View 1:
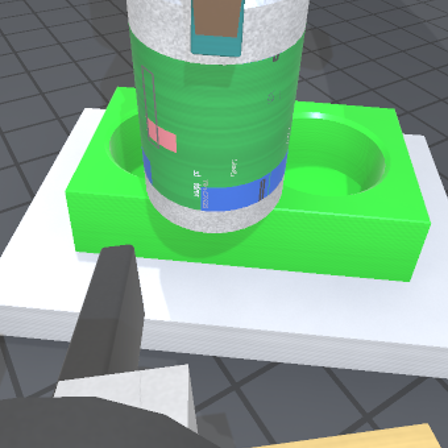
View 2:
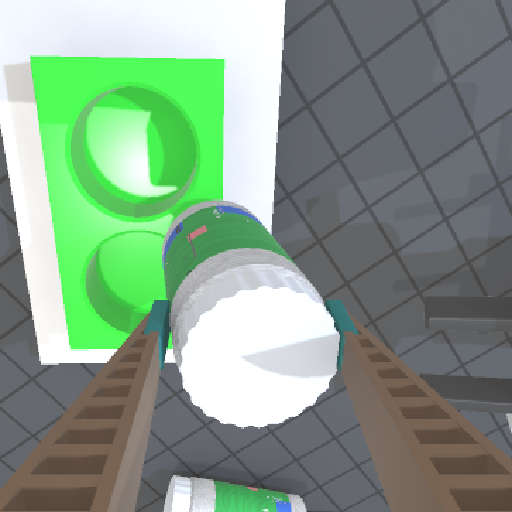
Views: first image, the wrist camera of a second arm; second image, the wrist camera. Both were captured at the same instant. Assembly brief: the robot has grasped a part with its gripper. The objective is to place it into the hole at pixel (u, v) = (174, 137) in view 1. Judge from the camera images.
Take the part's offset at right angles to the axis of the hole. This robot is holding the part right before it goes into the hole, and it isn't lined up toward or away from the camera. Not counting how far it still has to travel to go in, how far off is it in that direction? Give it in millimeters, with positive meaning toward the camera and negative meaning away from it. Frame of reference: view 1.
+40.2 mm
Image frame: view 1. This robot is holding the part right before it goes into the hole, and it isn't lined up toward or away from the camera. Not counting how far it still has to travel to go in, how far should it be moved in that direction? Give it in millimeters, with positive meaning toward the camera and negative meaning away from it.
-40.2 mm
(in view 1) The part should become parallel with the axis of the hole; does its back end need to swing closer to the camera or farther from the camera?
farther
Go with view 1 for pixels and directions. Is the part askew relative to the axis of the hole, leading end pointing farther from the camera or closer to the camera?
farther
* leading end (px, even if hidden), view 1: (214,182)
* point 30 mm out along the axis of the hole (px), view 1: (173,78)
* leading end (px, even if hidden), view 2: (215,252)
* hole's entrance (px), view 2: (141,288)
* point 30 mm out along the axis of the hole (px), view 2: (134,313)
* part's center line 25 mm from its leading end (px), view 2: (223,271)
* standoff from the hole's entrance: 0.76 cm
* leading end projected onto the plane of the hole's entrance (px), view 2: (214,247)
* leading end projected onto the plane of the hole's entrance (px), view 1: (214,197)
